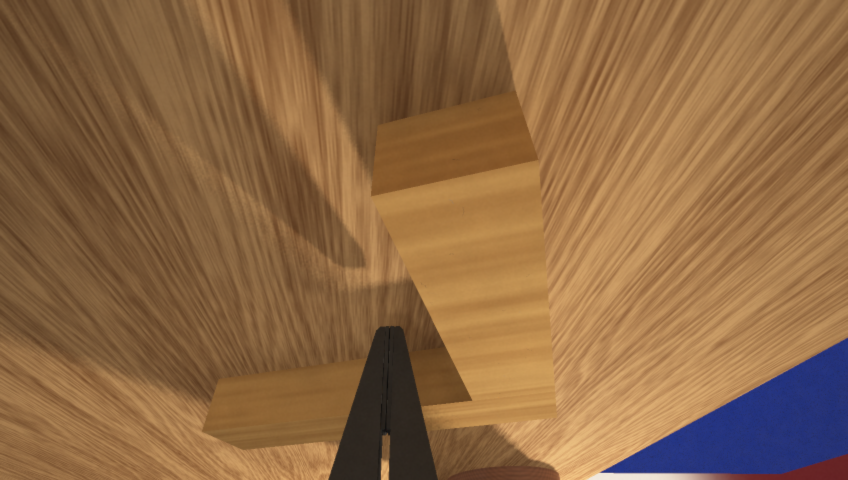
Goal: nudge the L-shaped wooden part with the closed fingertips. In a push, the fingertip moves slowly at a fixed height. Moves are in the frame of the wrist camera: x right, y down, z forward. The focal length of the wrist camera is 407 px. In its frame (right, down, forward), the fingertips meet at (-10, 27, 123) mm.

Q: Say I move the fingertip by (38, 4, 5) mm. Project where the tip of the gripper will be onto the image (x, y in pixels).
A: (513, 337)

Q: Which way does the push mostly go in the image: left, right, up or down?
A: right

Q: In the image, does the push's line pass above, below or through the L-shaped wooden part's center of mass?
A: Above it

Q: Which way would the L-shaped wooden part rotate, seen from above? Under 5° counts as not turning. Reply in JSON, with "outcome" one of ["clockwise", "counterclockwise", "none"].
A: {"outcome": "clockwise"}

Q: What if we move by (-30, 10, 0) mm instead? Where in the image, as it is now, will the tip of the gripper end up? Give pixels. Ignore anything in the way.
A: (291, 364)

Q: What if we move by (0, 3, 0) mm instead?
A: (390, 338)
